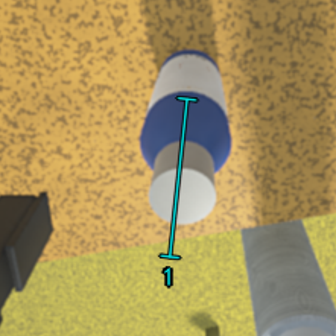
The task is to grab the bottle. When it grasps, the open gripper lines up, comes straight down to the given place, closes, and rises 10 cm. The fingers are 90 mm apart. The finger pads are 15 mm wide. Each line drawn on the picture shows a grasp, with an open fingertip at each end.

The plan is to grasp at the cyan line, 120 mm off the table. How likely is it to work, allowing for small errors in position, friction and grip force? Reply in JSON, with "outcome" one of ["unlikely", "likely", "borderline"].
{"outcome": "likely"}
